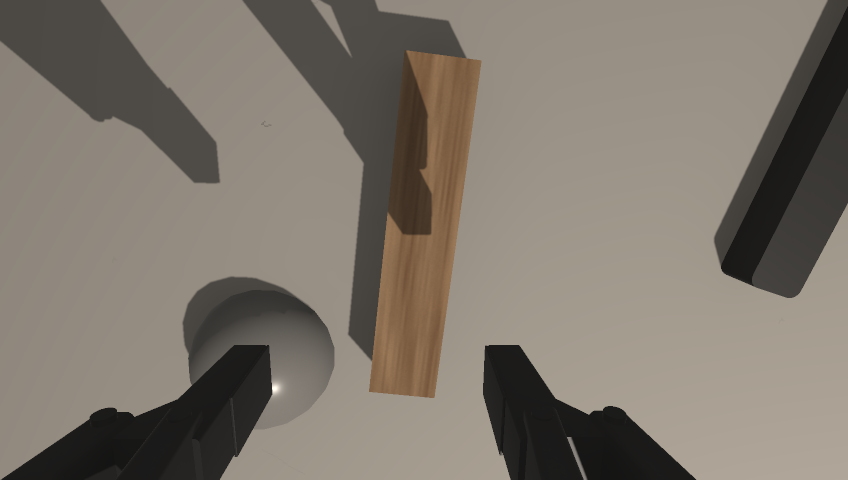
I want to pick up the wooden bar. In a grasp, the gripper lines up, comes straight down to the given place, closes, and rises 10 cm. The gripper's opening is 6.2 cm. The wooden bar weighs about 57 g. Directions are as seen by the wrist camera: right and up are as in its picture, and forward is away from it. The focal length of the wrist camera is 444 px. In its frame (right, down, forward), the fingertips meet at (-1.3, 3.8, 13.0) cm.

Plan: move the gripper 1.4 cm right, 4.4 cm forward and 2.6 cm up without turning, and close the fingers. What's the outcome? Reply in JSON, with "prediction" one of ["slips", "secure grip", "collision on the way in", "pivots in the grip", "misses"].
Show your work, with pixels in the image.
Open fingertips: (345, 270) and (504, 270)
Their height above the table: 2.9 cm
Way in: clear.
Between the pads: nothing. They close 0.5 cm short of it.
Answer: {"prediction": "misses"}

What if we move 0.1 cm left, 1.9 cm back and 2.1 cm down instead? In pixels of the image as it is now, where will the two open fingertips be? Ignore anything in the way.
(238, 478) and (489, 476)

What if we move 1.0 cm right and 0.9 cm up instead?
(304, 337) and (516, 337)
